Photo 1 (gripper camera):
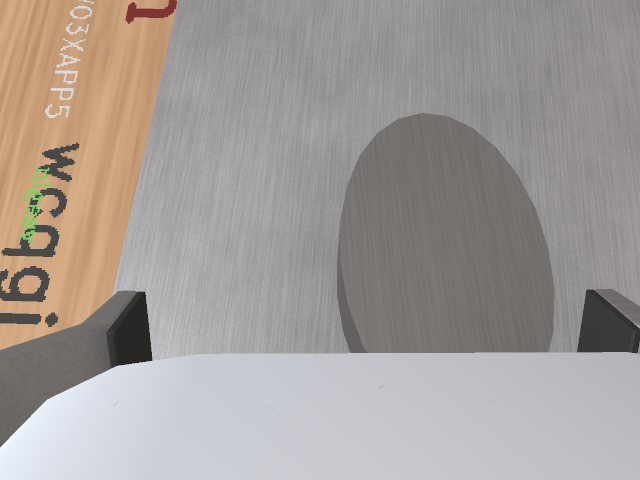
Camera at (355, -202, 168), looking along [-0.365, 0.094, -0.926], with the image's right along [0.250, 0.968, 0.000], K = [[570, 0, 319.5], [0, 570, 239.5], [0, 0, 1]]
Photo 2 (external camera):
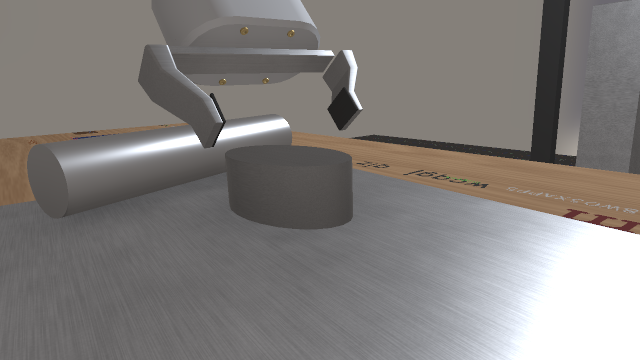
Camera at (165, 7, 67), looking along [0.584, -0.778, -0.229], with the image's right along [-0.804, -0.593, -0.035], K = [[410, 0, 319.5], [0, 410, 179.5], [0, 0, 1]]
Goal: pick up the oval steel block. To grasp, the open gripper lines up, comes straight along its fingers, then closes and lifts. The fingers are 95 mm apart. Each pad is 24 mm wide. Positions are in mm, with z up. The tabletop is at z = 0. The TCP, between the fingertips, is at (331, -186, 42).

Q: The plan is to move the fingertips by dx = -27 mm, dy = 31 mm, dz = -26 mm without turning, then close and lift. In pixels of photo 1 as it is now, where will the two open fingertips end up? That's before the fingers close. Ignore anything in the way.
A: (270, 241) and (600, 239)

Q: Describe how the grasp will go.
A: It's held firmly, and lifts cleanly.
